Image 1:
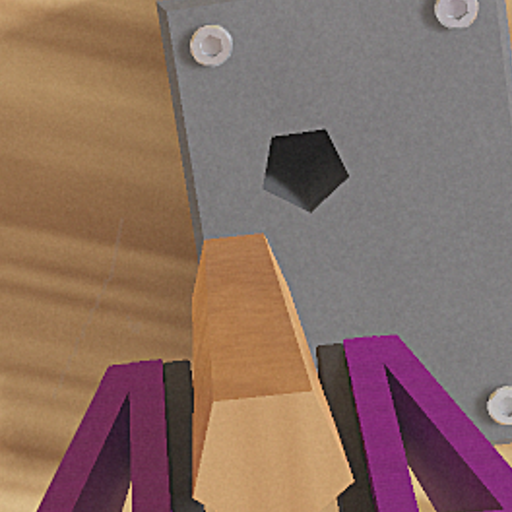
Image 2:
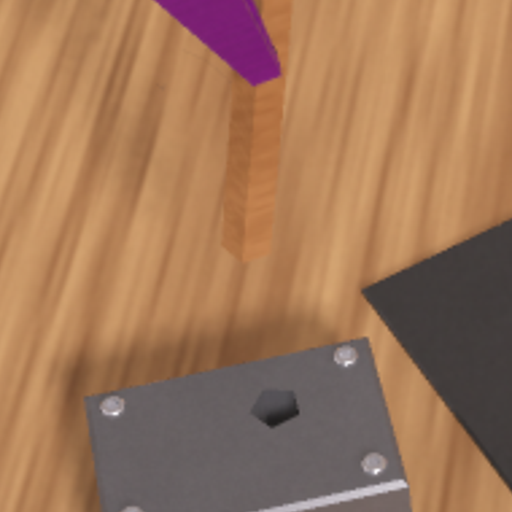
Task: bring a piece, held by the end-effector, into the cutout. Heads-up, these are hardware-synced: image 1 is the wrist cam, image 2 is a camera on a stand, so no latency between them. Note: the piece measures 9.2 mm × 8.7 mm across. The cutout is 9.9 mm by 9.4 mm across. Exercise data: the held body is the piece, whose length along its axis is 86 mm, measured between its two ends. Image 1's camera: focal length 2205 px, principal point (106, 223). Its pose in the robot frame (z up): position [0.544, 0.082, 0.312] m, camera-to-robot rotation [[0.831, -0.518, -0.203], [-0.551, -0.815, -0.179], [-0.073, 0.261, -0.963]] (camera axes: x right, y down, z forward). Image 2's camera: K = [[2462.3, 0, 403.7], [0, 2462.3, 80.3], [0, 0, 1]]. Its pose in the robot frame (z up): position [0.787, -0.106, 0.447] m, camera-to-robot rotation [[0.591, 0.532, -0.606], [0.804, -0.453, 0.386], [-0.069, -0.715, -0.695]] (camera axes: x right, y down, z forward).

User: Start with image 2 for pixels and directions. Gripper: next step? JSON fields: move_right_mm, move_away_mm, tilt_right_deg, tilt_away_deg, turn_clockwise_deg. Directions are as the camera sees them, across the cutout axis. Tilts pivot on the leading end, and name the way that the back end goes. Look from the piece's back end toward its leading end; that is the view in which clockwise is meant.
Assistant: {"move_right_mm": 0.1, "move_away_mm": -6.8, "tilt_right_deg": -9, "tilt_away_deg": 3, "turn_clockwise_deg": -2}
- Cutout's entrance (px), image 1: (303, 168)
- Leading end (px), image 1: (238, 276)
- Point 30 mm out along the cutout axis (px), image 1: (307, 240)
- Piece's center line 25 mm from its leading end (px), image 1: (244, 313)
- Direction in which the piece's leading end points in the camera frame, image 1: [0.04, -0.10, 0.99]
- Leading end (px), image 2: (247, 243)
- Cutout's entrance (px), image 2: (275, 407)
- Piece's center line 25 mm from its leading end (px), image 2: (254, 153)
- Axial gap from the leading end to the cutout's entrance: 40.2 mm
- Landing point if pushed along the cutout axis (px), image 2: (270, 380)
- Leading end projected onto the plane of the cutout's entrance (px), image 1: (243, 176)
